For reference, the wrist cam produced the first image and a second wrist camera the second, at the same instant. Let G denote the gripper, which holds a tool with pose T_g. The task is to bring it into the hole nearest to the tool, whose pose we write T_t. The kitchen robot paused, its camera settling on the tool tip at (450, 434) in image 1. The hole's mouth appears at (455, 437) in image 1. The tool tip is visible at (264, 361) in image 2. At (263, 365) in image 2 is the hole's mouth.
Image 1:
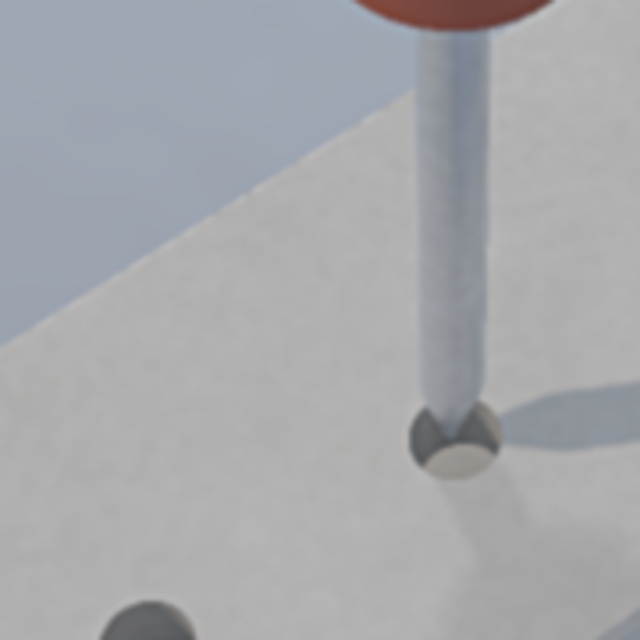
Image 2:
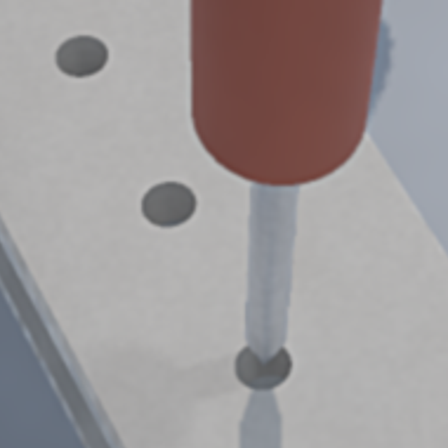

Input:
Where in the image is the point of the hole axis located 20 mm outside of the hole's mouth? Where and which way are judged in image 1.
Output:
(414, 177)

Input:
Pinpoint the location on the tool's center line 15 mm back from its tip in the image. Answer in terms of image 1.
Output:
(451, 201)

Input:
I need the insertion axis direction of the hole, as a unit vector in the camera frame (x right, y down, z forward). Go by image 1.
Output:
[-0.03, 0.53, 0.85]

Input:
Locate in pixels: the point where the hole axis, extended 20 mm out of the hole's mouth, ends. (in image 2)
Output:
(231, 180)

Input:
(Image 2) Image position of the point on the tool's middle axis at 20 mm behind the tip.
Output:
(273, 203)

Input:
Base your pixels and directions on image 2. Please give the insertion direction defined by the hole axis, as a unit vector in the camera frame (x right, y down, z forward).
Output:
[-0.04, 0.49, 0.87]

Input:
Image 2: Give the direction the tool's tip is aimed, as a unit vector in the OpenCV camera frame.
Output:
[-0.15, 0.41, 0.90]

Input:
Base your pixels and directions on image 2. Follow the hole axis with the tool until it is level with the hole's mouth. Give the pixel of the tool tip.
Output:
(264, 362)

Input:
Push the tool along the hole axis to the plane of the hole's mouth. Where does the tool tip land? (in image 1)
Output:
(450, 436)

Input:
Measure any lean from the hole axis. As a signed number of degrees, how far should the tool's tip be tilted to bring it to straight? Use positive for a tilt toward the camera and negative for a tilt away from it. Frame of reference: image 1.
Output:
-6°

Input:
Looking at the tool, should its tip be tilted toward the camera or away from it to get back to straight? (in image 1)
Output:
away

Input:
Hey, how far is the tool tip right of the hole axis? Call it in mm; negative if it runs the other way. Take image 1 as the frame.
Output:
0

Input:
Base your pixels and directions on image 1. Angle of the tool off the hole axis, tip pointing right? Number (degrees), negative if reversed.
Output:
-5

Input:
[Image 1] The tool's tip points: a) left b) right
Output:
a

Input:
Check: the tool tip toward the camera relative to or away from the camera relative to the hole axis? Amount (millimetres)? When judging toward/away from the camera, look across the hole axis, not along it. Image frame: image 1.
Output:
0 mm
